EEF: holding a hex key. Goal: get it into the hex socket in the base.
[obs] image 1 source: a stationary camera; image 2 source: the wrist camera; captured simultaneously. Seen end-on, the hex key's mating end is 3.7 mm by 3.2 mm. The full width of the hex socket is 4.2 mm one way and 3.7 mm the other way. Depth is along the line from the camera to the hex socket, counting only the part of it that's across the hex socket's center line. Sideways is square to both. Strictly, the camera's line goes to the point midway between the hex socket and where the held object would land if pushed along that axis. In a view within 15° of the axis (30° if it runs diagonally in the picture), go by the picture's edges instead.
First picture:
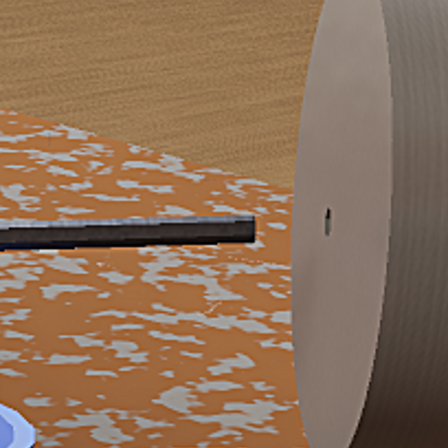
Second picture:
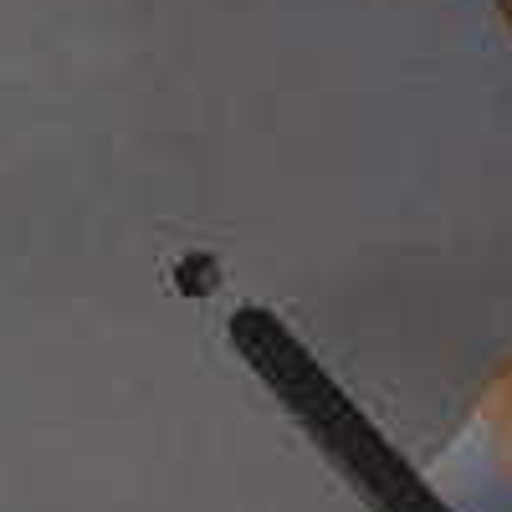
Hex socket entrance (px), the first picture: (328, 223)
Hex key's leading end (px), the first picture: (254, 229)
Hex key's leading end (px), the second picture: (249, 325)
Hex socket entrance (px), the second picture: (199, 275)
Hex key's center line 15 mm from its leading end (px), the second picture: (317, 405)
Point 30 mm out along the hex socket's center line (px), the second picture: (287, 437)
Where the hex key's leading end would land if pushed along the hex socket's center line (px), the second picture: (224, 282)
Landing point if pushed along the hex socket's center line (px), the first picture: (324, 232)

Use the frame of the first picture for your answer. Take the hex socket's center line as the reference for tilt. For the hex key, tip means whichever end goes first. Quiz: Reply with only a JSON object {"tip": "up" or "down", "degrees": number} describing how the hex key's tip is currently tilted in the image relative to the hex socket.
{"tip": "up", "degrees": 5}

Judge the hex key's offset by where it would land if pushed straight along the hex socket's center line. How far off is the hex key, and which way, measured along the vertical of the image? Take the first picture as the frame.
1.2 mm toward the bottom

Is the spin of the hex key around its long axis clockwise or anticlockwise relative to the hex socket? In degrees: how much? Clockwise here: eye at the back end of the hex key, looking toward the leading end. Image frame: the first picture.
Hard to tell from this view: somewhere between 28° clockwise and 1° anticlockwise. A closer look or another angle would help.

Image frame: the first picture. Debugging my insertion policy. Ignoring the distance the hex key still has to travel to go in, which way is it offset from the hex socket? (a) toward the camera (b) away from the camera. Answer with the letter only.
b
